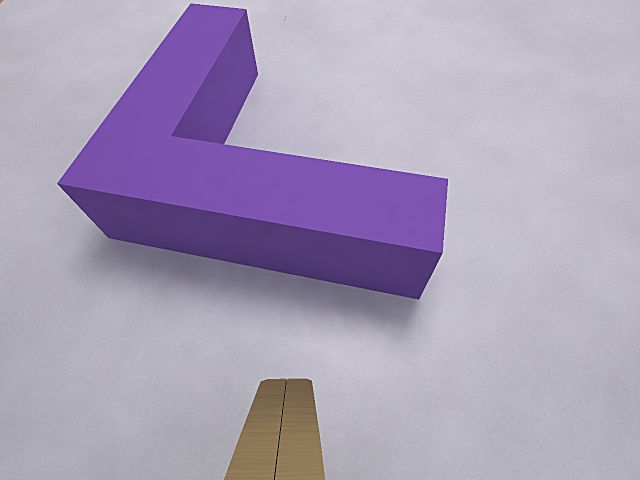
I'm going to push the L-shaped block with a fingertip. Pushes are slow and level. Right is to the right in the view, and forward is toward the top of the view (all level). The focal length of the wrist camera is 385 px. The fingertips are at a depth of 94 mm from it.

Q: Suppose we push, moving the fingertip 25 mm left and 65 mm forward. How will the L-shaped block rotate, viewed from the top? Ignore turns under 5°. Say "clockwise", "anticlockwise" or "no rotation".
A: no rotation

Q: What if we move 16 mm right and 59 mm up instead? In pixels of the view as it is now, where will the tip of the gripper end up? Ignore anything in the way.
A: (385, 289)

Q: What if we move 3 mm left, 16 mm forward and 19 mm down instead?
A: (285, 344)

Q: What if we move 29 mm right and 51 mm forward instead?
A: (388, 215)
